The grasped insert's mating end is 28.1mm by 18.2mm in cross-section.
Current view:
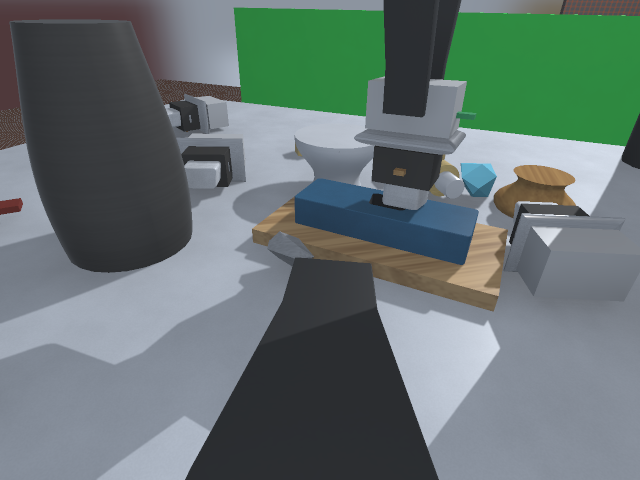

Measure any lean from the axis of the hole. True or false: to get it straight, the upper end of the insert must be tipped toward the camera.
True
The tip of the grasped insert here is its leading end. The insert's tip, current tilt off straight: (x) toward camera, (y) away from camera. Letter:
x
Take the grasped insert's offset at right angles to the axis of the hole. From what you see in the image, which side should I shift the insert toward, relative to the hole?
The left
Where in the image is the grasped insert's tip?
(402, 202)
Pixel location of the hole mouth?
(389, 201)
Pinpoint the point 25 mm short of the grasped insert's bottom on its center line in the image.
(407, 165)
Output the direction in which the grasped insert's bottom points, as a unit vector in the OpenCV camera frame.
[-0.01, 0.88, 0.48]
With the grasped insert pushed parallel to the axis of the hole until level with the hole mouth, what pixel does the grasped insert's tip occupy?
(402, 204)
